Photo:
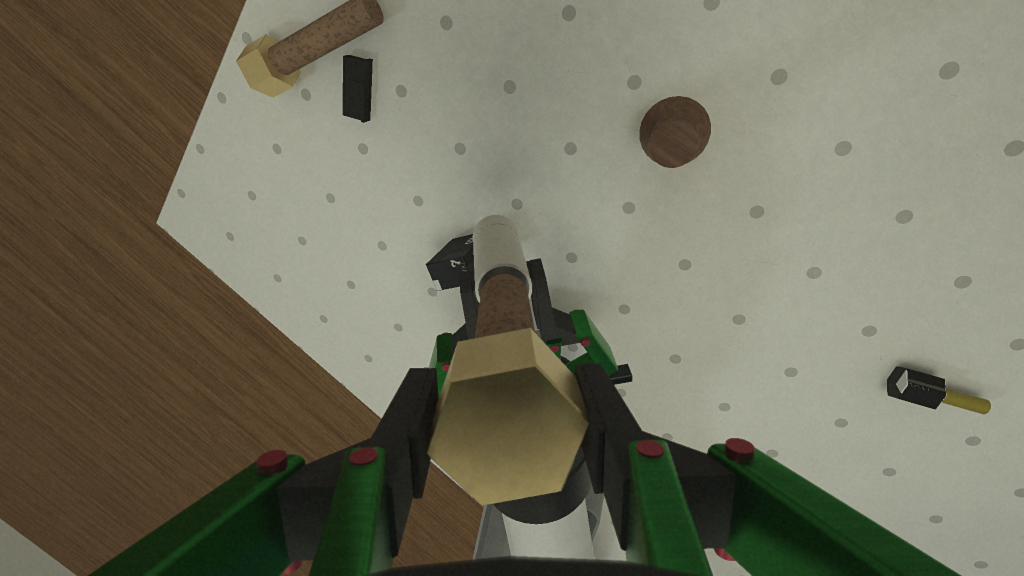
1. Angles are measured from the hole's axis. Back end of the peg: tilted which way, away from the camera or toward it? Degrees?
Toward the camera, 10.8°
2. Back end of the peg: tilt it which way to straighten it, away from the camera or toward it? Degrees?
Away from the camera, 10.8°
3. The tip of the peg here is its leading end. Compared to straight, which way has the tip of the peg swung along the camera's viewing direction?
Away from the camera
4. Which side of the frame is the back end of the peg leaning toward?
Left
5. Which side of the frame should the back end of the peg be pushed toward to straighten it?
Right
